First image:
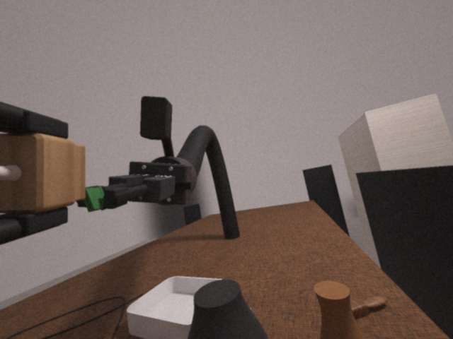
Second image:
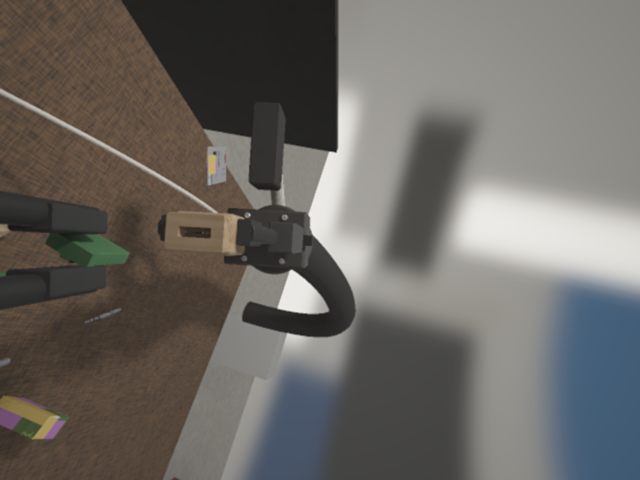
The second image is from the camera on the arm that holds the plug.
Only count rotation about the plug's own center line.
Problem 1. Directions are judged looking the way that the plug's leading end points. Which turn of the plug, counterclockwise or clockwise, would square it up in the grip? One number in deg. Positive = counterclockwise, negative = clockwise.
28
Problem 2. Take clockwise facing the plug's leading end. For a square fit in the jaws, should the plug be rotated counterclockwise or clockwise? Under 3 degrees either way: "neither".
clockwise
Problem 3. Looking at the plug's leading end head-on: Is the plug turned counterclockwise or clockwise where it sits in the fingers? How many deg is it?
28 degrees counterclockwise
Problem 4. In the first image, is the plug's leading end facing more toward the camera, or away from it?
toward
